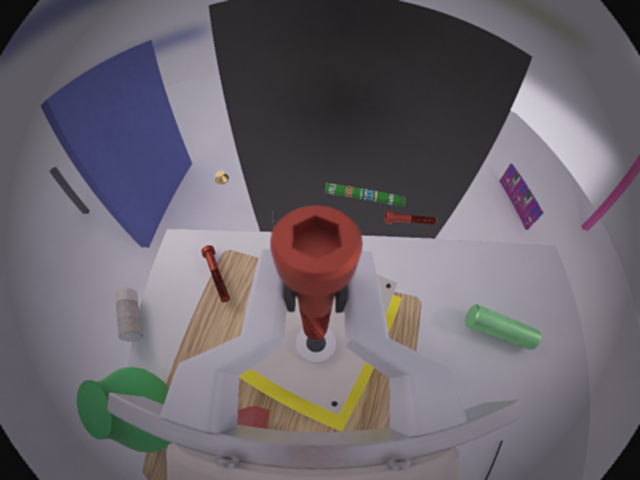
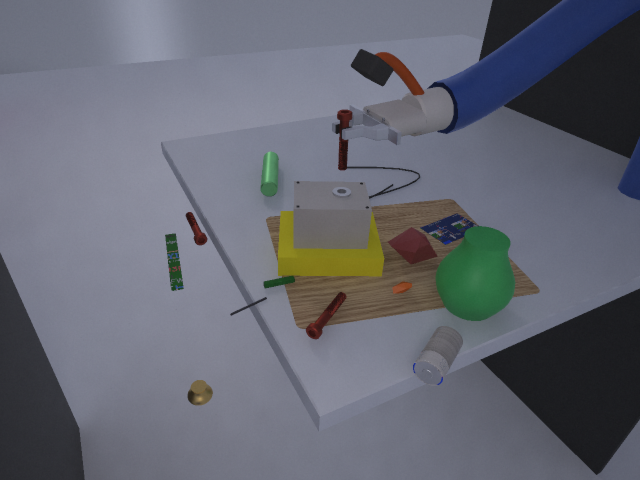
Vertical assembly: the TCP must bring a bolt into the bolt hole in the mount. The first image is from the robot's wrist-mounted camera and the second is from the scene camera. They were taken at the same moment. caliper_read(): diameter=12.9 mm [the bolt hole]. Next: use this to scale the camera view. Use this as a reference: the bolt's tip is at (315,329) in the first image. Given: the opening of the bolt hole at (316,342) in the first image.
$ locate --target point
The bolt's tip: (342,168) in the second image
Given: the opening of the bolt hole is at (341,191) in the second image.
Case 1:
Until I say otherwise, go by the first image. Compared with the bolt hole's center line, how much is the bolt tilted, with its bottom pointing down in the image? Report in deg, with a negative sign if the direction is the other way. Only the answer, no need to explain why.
+2

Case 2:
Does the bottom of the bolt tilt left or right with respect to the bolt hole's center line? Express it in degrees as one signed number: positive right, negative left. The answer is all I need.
0

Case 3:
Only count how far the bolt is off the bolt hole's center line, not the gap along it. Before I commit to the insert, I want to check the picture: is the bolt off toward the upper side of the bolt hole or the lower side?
It's off toward the upper side in the picture.

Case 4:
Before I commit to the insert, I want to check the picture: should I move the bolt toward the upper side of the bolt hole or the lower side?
Move it toward the lower side in the picture.
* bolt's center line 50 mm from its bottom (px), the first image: (315,290)
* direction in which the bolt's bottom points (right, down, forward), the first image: [-0.02, 0.58, 0.81]
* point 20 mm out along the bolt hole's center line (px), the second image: (342,178)
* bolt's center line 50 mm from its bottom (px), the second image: (344,132)
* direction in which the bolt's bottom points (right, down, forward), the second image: [0.00, 0.81, 0.59]
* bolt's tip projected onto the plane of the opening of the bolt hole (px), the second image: (340,191)
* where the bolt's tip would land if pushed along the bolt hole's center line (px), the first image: (315,339)
